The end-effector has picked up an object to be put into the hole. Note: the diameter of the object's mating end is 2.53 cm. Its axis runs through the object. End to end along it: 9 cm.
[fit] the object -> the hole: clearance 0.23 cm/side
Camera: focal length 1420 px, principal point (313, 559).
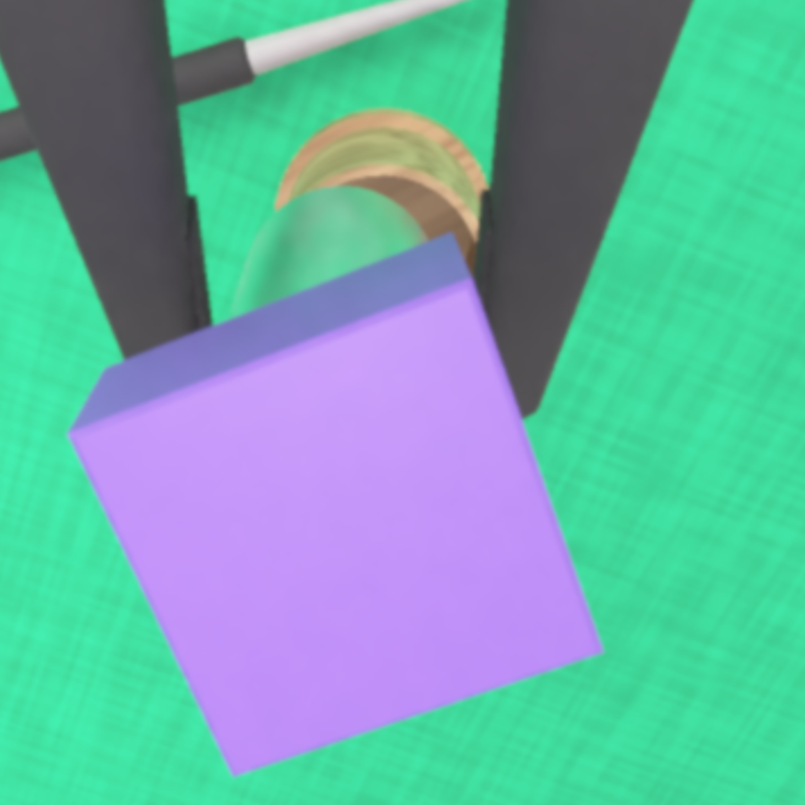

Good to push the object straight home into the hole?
No. Swing the object's back end 6 degrees further from the camera, pivoting on its tip. Move the object 5.4 mm to the right and 7.7 mm further from the camera. Then slide it straight in.
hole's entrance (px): (380, 274)
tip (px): (340, 285)
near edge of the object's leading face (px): (348, 186)
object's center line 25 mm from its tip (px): (341, 331)
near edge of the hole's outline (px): (389, 175)
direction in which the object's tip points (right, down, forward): [0.02, -0.39, 0.92]
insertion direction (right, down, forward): [0.06, -0.48, 0.88]
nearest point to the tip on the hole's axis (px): (377, 344)
